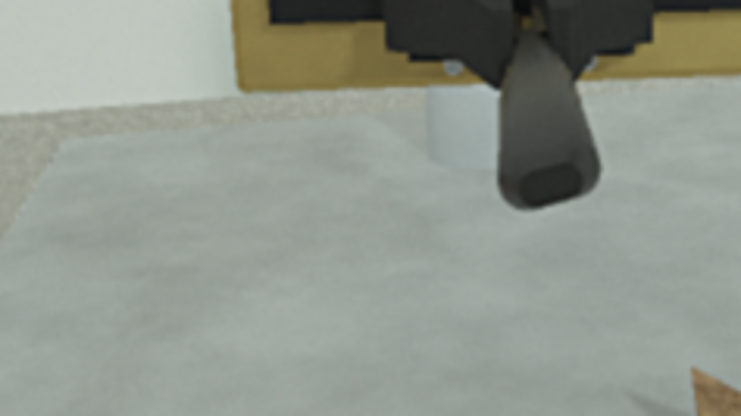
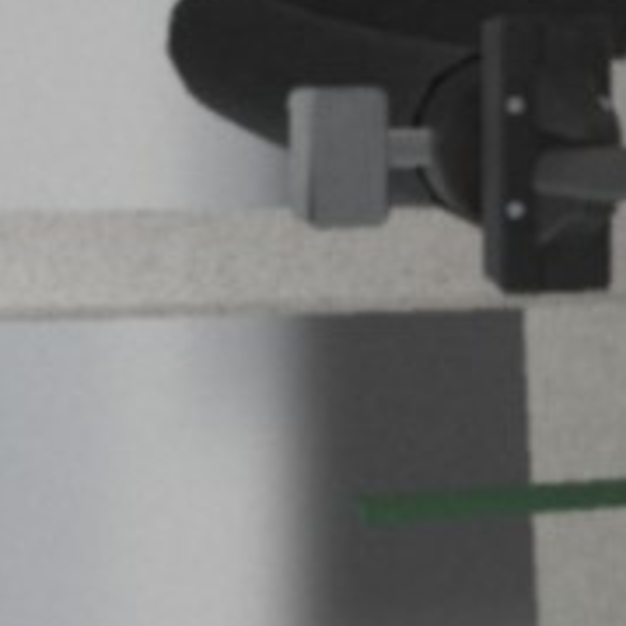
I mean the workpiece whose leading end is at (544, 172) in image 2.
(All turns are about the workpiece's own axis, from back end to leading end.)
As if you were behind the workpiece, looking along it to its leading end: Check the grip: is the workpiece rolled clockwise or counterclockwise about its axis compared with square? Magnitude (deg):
clockwise, 14°

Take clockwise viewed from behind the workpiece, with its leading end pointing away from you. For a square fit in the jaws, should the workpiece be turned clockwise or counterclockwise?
counterclockwise

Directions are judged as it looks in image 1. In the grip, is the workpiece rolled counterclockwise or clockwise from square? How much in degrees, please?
counterclockwise, 14°

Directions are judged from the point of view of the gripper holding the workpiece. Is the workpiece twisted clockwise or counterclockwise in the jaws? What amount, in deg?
clockwise, 14°
